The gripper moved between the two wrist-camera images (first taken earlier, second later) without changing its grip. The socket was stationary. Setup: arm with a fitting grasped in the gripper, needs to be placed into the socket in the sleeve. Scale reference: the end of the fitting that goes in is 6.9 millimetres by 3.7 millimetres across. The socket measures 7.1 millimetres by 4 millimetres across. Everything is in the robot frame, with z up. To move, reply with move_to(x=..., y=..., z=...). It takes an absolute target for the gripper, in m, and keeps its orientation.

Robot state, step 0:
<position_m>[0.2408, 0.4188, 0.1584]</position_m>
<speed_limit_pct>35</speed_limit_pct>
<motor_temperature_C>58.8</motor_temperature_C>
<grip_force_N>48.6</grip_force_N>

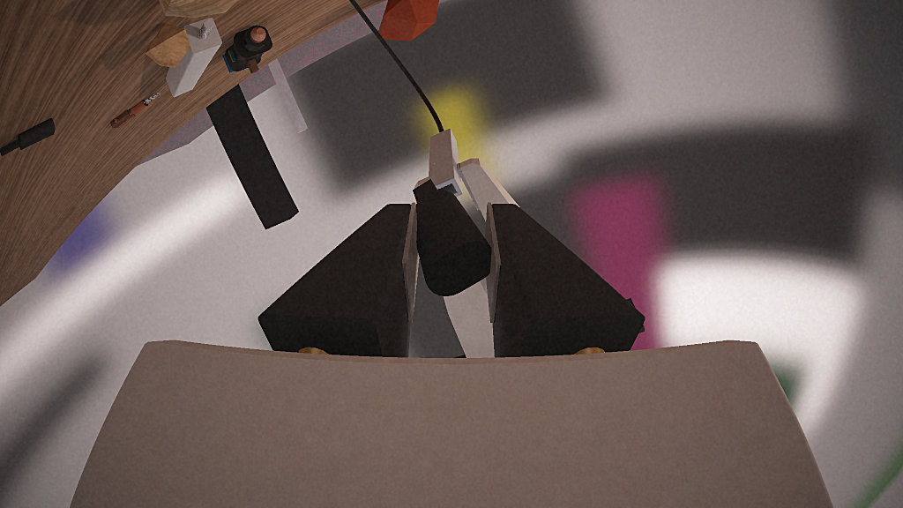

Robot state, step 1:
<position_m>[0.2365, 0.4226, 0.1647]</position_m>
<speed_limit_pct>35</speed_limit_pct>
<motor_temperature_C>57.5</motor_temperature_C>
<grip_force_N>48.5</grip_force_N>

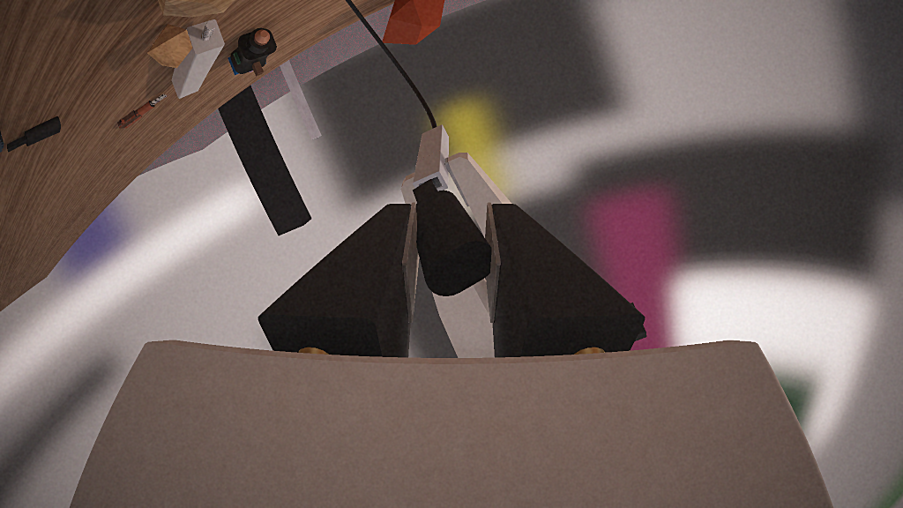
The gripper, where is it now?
[0.2365, 0.4226, 0.1647]
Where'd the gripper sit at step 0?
[0.2408, 0.4188, 0.1584]
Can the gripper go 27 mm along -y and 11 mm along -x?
move_to(x=0.2255, y=0.3956, z=0.1647)
